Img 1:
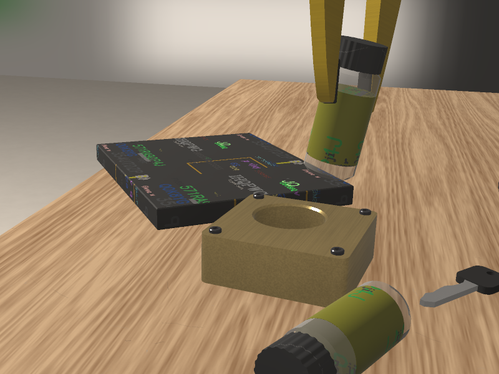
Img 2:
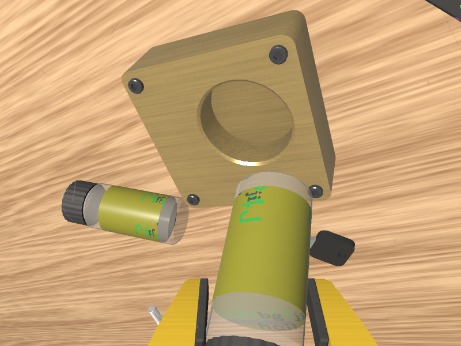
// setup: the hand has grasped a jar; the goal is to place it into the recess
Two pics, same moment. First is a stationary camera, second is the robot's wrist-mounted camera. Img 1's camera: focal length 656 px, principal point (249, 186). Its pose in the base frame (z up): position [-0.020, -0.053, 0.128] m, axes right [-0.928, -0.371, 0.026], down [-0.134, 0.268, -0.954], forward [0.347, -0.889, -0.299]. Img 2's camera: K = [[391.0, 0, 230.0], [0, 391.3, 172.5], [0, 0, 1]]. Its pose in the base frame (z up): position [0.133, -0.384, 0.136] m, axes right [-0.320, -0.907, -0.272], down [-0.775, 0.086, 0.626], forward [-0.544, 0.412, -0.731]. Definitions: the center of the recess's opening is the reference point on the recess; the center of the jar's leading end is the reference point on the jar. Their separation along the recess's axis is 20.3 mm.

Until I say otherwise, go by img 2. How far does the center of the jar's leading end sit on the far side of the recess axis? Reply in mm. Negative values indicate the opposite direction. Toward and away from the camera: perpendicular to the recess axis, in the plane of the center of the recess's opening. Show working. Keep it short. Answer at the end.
Img 2: leading end at (274, 192), recess at (244, 126)
Img 1: leading end at (328, 172), recess at (289, 215)
Let g be the gap along the axis, d the offset away from img 2's camera, and s the offset to the right in img 2
s ≈ 17.3 mm
In img 2 it looks 15.3 mm out along the axis: 0.59 g + 0.8 d - 0.09 s = 15.3
In img 1 it looks 21.3 mm out along the axis: 0.94 g - 0.26 d + 0.22 s = 21.3
Solving: g = 20.3 mm, d = 6.1 mm
Final answer: 6.1
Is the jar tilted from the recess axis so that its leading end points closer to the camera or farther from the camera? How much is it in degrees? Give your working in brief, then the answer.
Leading end at (274, 192)
30 mm back along its center line: (262, 276)
If it were straight, that would be at (253, 265)
The difference has a component of 8.6 px farther from the camera
At about 2.17 px/mm, that's 8.6 / 2.17 = 4.0 mm
Its rear end leans asin(4.0 / 30) = 8° that way, so its leading end points closer to the camera
Final answer: 8° closer
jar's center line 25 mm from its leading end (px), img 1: (341, 121)
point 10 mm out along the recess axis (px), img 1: (290, 195)
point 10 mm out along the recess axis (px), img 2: (237, 142)
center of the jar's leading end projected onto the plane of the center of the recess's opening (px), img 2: (285, 155)
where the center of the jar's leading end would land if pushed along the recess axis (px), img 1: (325, 212)
